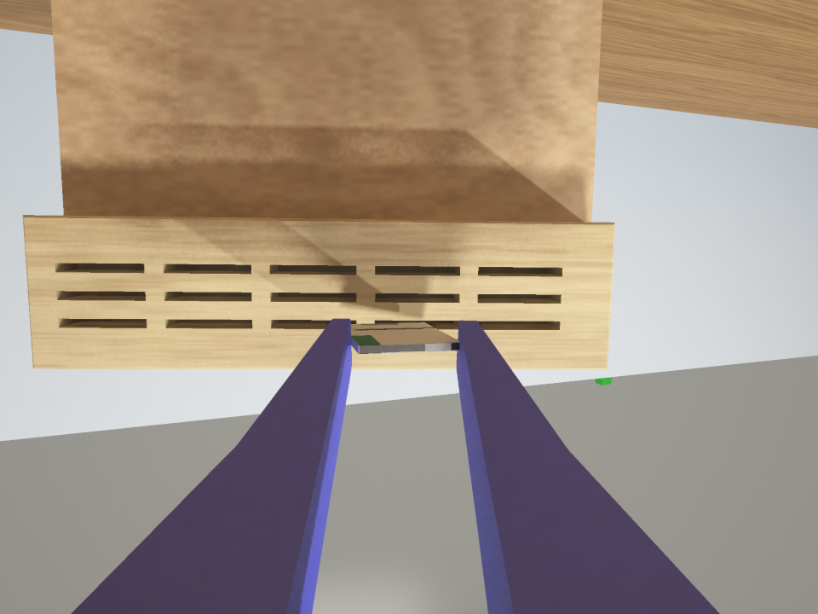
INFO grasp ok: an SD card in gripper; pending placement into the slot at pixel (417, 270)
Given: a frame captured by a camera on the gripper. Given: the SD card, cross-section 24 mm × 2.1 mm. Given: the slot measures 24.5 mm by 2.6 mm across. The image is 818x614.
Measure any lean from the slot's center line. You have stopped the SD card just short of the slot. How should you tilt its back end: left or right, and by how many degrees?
Left, 11.5°

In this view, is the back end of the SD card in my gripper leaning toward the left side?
No

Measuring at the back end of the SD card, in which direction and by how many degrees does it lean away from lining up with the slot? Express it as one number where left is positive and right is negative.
-11.5°

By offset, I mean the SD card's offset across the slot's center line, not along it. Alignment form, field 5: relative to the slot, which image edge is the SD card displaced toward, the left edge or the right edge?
Left edge

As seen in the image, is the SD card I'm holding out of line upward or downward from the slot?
downward

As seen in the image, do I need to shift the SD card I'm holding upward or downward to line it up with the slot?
upward

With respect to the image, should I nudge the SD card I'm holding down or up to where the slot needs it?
up
